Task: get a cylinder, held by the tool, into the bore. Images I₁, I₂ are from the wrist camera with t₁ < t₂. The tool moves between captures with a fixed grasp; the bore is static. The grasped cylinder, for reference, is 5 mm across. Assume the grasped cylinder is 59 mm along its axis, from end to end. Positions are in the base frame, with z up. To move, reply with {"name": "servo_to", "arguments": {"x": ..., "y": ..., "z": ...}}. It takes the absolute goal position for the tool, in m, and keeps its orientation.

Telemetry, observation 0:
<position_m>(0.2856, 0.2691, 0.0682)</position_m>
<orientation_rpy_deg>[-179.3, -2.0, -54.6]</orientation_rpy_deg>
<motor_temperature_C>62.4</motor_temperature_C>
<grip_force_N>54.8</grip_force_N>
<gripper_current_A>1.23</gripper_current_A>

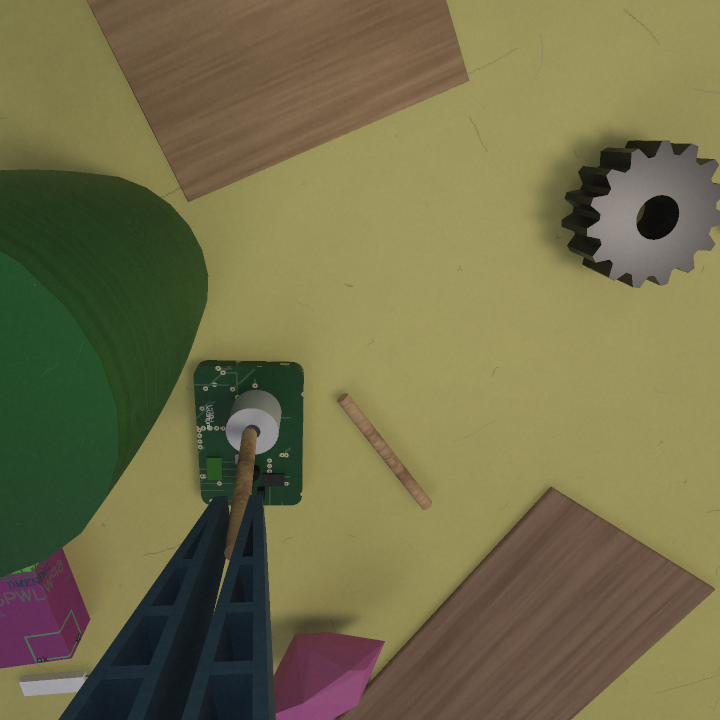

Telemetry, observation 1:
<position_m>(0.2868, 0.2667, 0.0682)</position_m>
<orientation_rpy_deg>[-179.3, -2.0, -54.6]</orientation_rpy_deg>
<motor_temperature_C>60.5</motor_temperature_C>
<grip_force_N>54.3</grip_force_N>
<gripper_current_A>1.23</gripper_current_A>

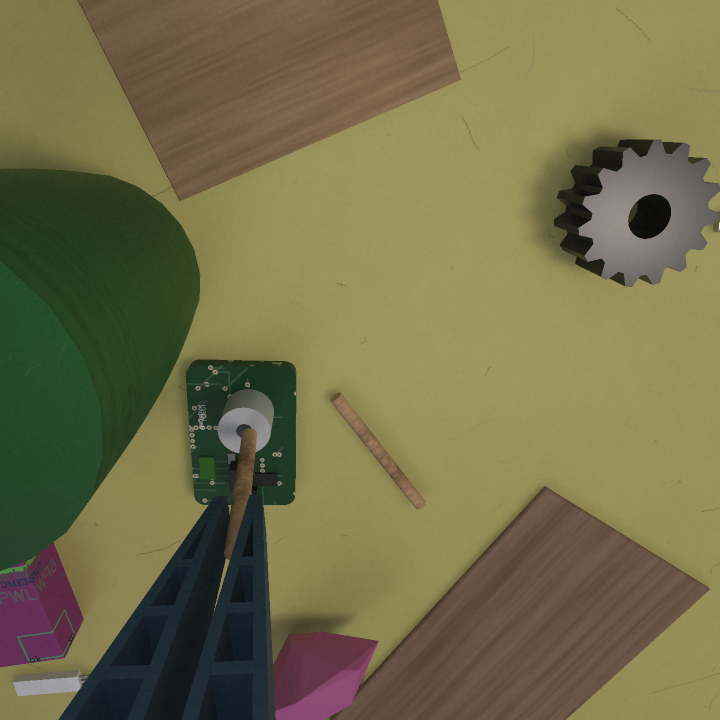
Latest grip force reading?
54.3 N

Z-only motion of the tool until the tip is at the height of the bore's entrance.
{"name": "servo_to", "arguments": {"x": 0.2868, "y": 0.2667, "z": 0.0663}}
